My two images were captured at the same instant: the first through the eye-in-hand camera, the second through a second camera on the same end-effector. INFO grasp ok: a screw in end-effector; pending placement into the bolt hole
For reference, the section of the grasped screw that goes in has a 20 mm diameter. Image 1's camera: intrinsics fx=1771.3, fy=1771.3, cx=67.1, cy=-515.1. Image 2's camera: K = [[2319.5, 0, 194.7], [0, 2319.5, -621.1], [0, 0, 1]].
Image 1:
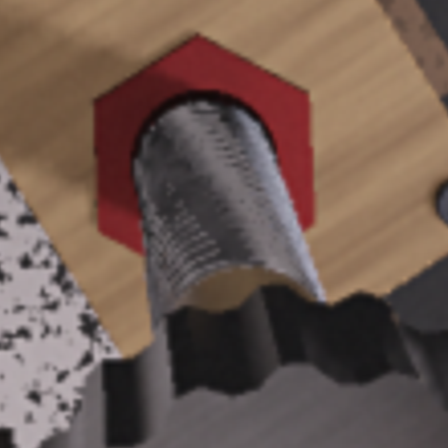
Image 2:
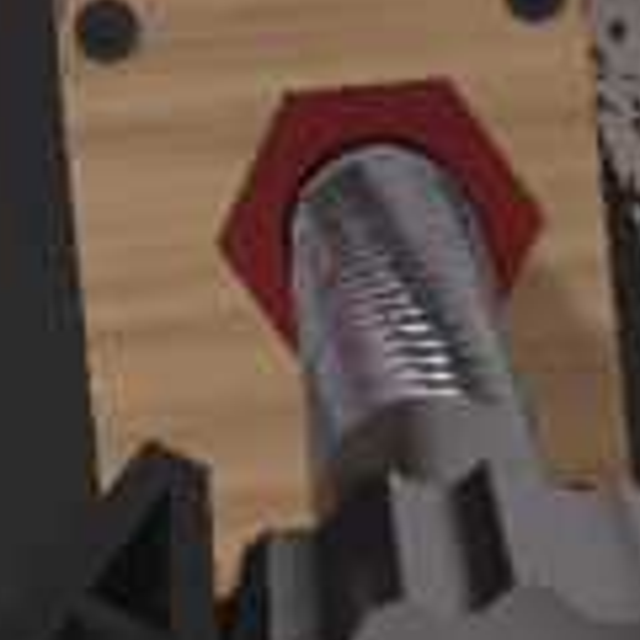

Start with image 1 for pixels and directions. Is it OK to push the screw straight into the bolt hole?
Yes. It's lined up and straight, so slide it straight in.
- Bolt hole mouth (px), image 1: (204, 164)
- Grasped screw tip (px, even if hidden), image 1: (204, 169)
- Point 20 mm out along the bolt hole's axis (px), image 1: (215, 214)
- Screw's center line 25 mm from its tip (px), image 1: (219, 235)
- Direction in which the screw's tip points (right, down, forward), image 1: [0.00, 0.06, 1.00]
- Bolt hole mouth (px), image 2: (380, 232)
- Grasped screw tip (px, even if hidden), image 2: (382, 234)
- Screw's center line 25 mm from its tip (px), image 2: (399, 330)
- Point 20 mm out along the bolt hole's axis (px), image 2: (393, 307)
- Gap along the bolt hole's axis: 0.0013 m
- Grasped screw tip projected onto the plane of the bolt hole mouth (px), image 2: (381, 230)
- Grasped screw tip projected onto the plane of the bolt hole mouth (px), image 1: (204, 166)

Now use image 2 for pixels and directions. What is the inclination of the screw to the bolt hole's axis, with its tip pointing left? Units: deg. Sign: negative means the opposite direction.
0.0
